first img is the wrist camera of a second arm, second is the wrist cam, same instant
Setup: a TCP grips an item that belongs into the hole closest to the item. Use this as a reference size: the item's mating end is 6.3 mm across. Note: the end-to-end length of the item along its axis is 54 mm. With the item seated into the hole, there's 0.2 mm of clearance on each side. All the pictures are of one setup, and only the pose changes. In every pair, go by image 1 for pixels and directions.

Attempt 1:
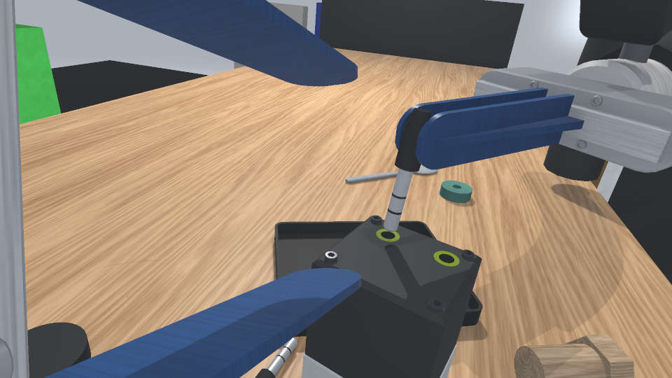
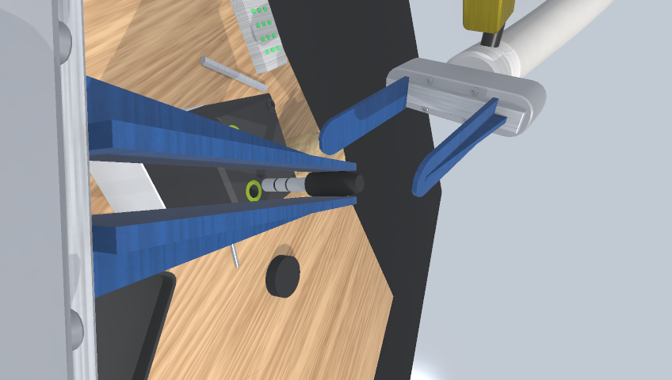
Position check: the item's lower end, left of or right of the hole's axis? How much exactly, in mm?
right, 0.4 mm
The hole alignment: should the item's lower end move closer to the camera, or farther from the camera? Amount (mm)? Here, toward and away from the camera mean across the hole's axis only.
farther, 3.7 mm
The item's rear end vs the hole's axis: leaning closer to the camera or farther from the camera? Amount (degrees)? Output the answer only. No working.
farther, 5°
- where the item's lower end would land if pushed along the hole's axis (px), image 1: (388, 239)

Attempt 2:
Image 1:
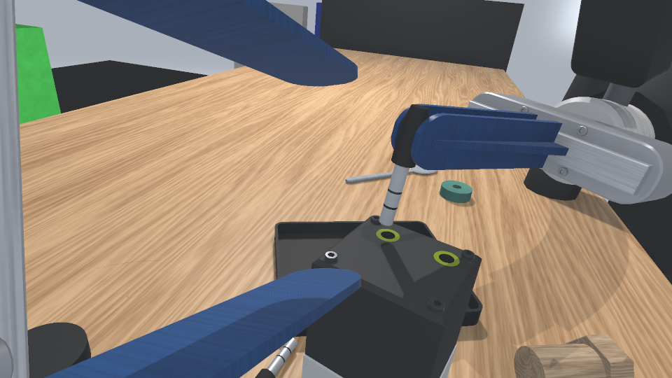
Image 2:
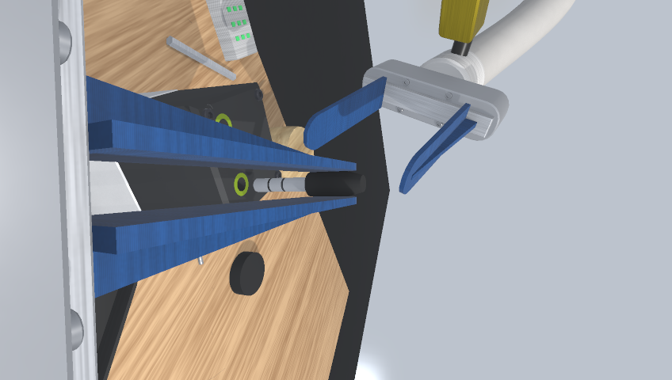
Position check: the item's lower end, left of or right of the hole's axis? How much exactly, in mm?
left, 2.1 mm
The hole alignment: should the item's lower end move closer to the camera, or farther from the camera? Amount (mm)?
farther, 1.5 mm
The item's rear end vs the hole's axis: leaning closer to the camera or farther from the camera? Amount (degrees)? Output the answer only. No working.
farther, 3°
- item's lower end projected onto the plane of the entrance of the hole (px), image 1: (383, 235)
